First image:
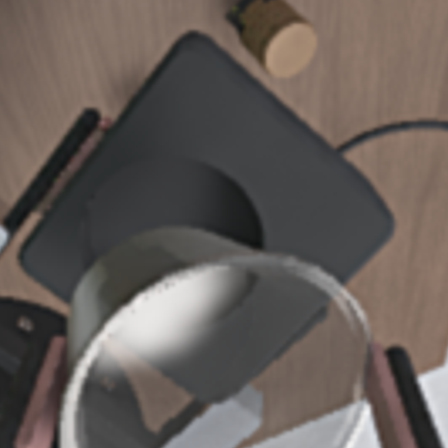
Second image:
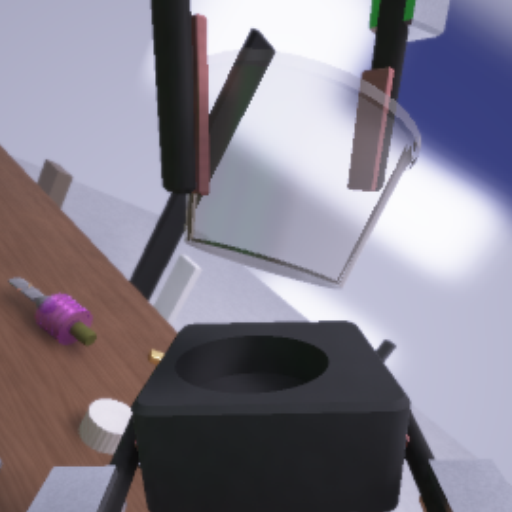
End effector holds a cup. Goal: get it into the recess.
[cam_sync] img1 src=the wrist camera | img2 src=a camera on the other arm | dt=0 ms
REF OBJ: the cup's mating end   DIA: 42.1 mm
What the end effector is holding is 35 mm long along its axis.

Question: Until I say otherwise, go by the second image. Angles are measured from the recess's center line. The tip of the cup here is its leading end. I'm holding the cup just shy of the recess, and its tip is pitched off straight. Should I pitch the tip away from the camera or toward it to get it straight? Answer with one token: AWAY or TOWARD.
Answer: AWAY
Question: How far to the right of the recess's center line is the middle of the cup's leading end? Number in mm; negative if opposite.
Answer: 4.1
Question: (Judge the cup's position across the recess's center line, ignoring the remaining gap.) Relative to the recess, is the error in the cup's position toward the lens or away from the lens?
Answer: Toward the lens
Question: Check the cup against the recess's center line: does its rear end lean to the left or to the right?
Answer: Right
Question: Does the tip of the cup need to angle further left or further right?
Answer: Further right
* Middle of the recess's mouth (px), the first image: (171, 249)
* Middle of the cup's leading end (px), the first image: (166, 321)
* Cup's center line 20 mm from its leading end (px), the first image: (198, 368)
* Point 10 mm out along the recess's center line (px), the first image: (169, 264)
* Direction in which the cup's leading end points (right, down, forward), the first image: [-0.32, -0.44, 0.84]
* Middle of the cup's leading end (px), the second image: (264, 266)
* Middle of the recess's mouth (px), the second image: (252, 359)
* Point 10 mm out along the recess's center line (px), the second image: (251, 327)
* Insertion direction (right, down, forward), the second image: [0.02, 0.93, 0.37]
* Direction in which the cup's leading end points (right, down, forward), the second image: [-0.28, 0.95, 0.15]
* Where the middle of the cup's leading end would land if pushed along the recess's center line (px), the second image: (266, 365)
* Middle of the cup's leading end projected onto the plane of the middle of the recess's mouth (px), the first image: (173, 272)
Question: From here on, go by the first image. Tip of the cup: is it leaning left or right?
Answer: Left.
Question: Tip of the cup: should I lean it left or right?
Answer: Right.
